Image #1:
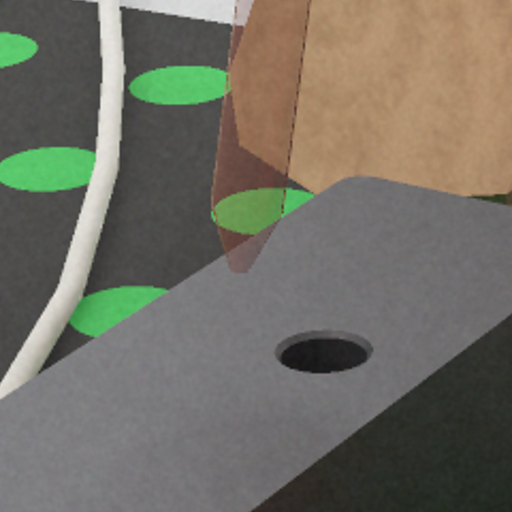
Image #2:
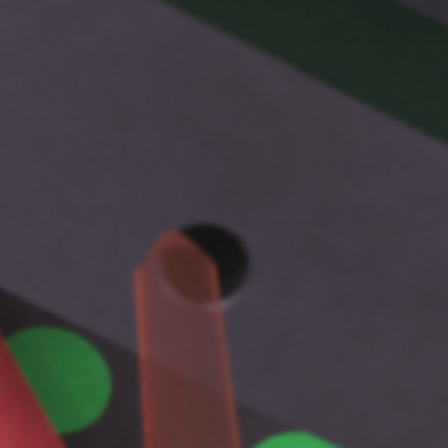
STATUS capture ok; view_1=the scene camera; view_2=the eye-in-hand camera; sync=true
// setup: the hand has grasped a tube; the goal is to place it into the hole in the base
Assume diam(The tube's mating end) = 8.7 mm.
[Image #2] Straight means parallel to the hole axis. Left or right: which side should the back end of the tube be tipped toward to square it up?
Left
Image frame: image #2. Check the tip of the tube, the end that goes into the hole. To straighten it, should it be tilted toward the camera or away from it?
Away from it
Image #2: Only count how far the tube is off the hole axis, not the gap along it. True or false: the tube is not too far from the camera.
True
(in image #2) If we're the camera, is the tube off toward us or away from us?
toward us
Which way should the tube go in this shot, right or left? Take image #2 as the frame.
It should go right.
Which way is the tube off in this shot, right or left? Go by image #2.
It's off to the left.
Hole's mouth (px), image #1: (323, 351)
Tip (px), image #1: (239, 270)
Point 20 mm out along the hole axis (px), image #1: (318, 200)
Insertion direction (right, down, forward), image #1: [0.05, 0.91, 0.42]
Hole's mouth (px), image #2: (204, 267)
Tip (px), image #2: (171, 238)
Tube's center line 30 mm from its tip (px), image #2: (188, 410)
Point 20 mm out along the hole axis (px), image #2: (189, 349)
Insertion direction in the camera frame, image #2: [0.16, -0.53, 0.83]
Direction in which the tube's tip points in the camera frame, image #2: [0.00, -0.65, 0.76]
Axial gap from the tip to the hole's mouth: 11.9 mm
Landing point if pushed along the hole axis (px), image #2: (181, 194)
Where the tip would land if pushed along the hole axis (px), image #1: (243, 360)
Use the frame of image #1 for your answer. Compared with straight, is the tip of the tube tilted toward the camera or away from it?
The tip is tilted 8° toward the camera.
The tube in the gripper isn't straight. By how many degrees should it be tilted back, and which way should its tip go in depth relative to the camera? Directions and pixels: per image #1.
8°, tip away from the camera
